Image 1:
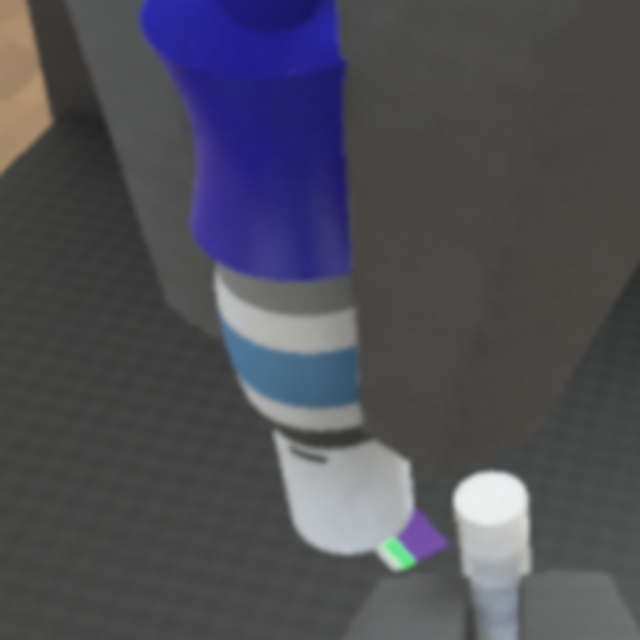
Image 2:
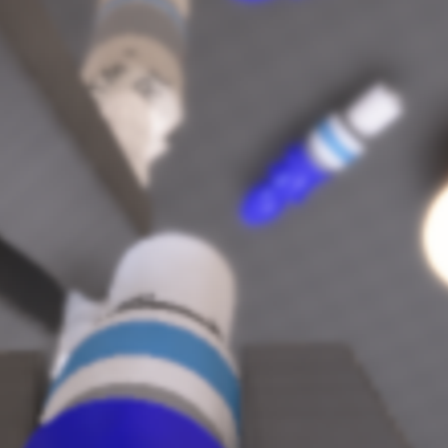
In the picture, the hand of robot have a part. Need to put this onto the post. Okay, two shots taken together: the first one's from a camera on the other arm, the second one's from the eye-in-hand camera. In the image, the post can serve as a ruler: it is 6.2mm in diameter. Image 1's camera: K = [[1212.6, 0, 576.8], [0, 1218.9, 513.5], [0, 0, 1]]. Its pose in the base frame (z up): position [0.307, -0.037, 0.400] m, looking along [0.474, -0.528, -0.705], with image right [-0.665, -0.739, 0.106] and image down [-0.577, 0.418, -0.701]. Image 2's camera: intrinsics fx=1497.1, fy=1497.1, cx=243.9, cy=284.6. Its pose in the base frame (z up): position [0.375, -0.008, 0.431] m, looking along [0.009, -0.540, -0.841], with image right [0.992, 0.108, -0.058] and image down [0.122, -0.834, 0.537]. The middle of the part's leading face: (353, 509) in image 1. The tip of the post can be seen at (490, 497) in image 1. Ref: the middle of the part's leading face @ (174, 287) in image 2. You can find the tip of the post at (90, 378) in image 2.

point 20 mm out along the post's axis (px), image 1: (474, 314)
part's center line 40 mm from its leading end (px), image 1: (286, 90)
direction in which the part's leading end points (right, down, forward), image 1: [-0.04, 0.64, 0.76]
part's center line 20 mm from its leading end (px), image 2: (147, 408)
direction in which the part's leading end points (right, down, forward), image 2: [0.06, -0.44, 0.89]
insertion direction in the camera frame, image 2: [-0.02, -0.46, 0.89]
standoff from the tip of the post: 0.5 mm
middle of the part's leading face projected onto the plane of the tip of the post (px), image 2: (175, 285)
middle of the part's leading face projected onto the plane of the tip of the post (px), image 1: (354, 513)
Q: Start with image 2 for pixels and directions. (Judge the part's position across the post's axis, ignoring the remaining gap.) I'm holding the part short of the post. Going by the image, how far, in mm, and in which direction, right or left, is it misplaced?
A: 6.5 mm, right
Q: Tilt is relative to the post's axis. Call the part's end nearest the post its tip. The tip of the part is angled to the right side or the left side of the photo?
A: It is angled to the right side.
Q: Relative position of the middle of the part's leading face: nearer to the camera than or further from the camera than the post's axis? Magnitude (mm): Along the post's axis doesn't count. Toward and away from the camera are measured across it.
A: nearer, 10.1 mm
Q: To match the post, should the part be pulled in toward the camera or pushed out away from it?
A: Pushed out
